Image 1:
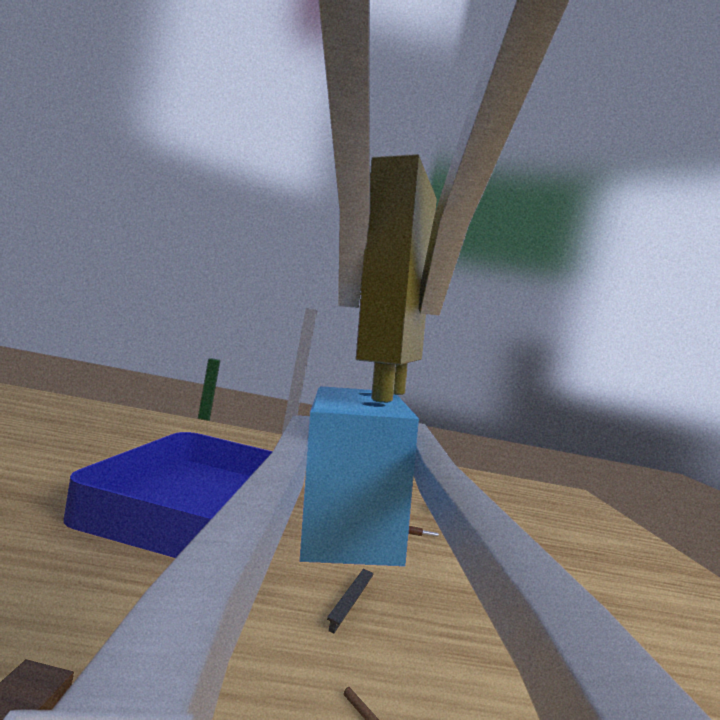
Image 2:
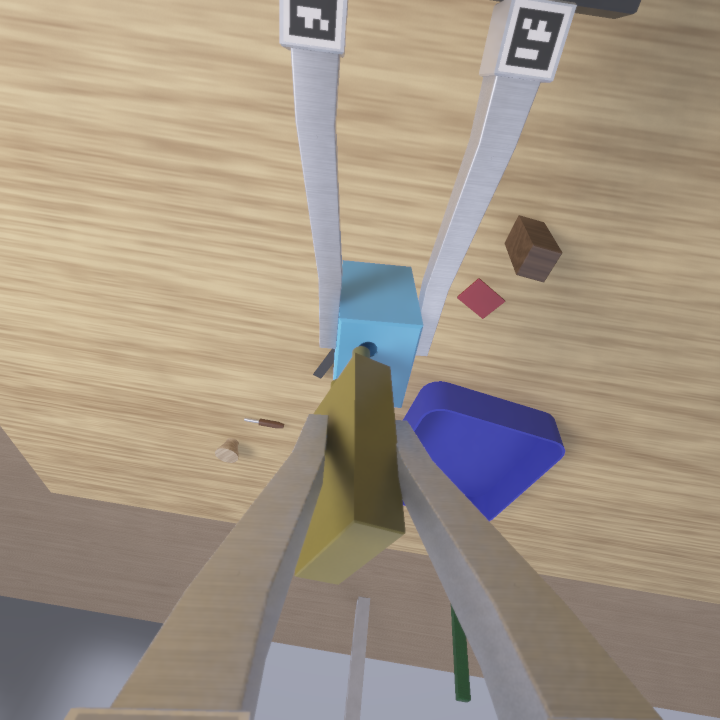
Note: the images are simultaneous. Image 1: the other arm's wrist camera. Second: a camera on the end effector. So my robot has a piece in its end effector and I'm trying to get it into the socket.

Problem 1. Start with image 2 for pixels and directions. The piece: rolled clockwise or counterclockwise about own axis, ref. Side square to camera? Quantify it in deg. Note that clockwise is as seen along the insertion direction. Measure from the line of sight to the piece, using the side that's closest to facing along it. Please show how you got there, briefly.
Across its leading end, its midline runs from [342, 365] to [357, 371]
Square to the camera, that would run from [341, 368] to [358, 368]
So it's rolled about 26° clockwise
Answer: clockwise, 26 degrees

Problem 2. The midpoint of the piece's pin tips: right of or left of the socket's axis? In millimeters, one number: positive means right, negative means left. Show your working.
Leading end at [349, 368], socket at [365, 367]
Gap along the axis ≈ 1.2 mm
Pushed straight in, it lands at [349, 366]
Its miss has a component of 15.4 px left
Scale that way ≈ 2.46 px/mm
Offset = 15.4 / 2.46 = 6.3 mm
Answer: -6.3

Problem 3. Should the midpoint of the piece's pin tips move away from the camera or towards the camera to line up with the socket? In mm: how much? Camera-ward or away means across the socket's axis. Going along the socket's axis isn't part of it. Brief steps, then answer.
Image 2: leading end at [349, 368], socket at [365, 367]
Image 1: leading end at [389, 397], socket at [370, 399]
Let g be the gap along the axis, d the offset away from image 2's camera, and s the offset to the right in image 2
s ≈ -6.3 mm
In image 2 it looks 0.1 mm out along the axis: 0.68 g + 0.74 d + 0.02 s = 0.1
In image 1 it looks 1.3 mm out along the axis: 0.99 g + 0.16 d - 0.03 s = 1.3
Solving: g = 1.3 mm, d = -0.9 mm
Answer: away, 0.9 mm

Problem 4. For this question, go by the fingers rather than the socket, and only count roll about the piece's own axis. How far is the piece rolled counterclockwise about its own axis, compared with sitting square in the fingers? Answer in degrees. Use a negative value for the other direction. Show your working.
Across its leading end, its midline runs from [342, 365] to [357, 371]
Square in the fingers, that would run from [341, 367] to [358, 369]
So it's rolled about 22° clockwise
Answer: -22

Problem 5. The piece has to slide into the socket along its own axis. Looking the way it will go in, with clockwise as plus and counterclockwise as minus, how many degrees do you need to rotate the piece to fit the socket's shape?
-22°
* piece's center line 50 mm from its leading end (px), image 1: [401, 251]
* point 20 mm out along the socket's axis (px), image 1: [375, 341]
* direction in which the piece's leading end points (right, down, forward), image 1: [-0.08, 0.99, 0.07]
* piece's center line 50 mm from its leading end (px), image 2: [347, 478]
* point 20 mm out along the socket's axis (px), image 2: [365, 404]
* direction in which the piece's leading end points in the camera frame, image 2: [0.00, -0.66, 0.75]
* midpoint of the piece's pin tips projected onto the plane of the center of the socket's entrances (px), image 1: [388, 400]
